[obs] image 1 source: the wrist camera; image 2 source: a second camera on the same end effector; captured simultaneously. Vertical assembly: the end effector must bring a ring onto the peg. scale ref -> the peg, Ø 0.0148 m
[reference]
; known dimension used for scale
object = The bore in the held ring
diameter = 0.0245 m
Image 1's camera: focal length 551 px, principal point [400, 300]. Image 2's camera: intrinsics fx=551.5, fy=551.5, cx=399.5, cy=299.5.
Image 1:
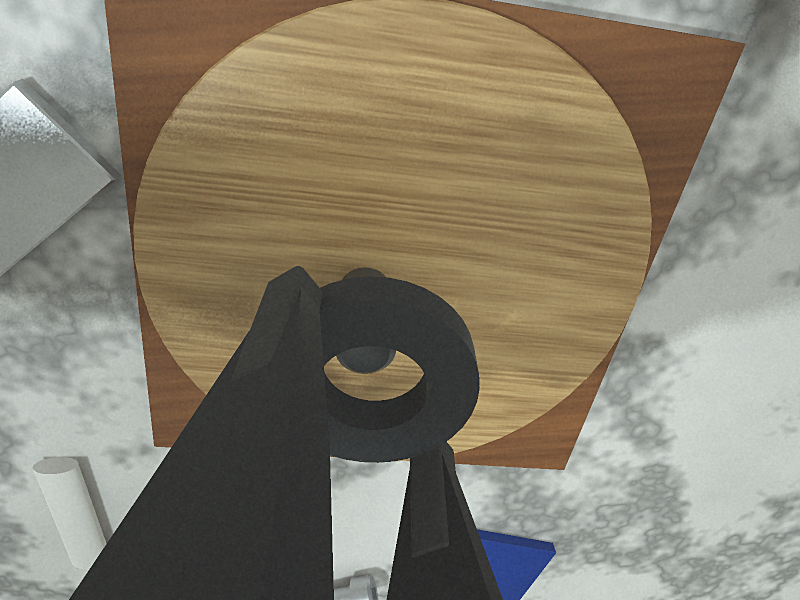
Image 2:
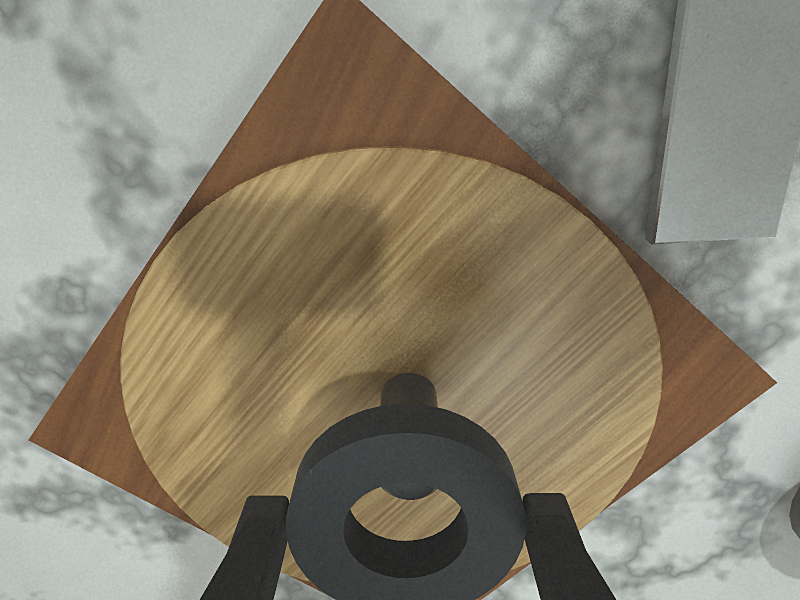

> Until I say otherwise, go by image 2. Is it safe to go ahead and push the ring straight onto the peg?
No. Tilt the ring's rear end 4° away from the camera, pivoting on its leading end. Then guide it straight on.
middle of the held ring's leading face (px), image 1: [374, 362]
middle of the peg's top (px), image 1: [365, 353]
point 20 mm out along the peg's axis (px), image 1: [366, 411]
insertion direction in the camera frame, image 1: [-0.06, -0.52, 0.85]
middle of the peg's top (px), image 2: [410, 480]
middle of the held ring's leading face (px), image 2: [405, 497]
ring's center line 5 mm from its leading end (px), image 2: [405, 514]
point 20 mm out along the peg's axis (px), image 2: [412, 561]
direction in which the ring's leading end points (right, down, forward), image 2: [0.00, -0.38, 0.92]
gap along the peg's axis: 0.31 cm
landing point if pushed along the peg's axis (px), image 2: [405, 486]
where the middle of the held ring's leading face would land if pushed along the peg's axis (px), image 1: [373, 354]
